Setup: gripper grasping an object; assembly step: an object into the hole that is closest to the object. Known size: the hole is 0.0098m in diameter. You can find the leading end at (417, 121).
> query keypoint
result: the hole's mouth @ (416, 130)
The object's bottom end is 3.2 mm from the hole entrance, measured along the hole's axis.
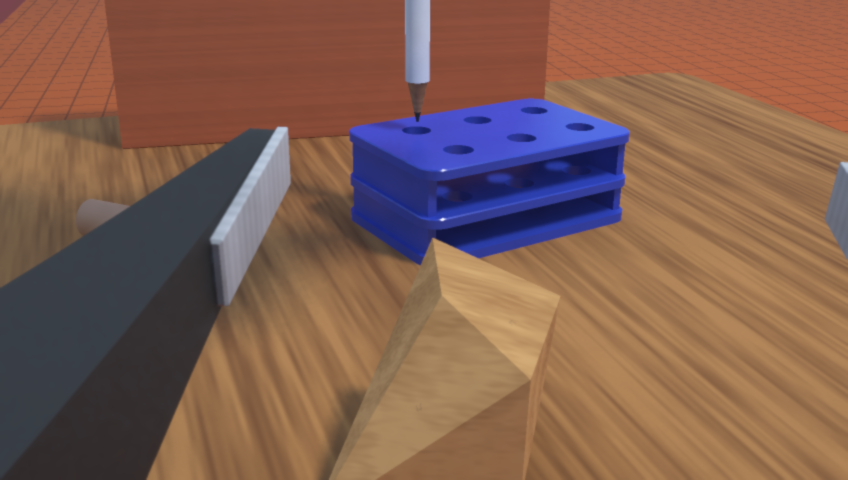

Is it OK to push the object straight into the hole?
Yes. It's lined up and straight, so slide it straight in.

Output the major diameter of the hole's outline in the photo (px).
29

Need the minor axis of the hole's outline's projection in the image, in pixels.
8

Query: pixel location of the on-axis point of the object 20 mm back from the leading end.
(417, 62)

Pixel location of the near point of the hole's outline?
(416, 134)

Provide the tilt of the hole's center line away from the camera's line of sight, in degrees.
74

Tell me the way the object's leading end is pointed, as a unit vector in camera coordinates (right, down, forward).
[0.00, 0.92, 0.39]

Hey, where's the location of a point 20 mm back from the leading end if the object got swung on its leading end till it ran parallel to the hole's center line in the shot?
(417, 62)

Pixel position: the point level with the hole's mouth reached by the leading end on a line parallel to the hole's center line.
(417, 130)
